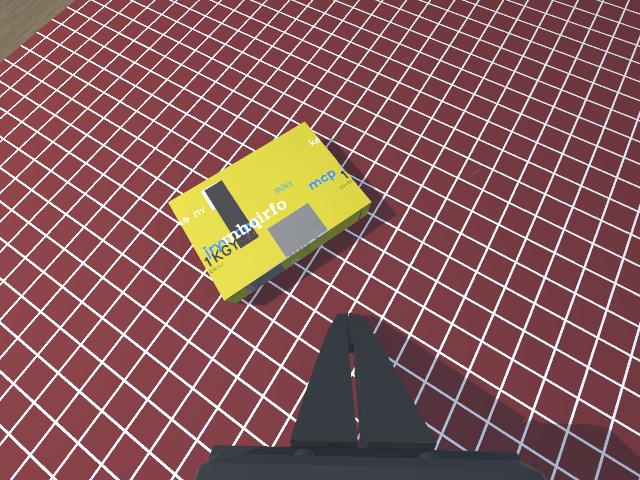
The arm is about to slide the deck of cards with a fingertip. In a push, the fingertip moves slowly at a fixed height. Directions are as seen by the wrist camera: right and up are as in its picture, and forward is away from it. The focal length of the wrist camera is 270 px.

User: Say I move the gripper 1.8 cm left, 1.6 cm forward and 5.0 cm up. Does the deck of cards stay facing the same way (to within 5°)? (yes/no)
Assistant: no

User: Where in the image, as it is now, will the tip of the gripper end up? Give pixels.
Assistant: (314, 222)

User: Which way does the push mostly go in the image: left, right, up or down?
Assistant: up

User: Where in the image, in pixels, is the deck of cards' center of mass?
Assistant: (271, 208)

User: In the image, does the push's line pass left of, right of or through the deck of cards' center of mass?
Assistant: Right of it
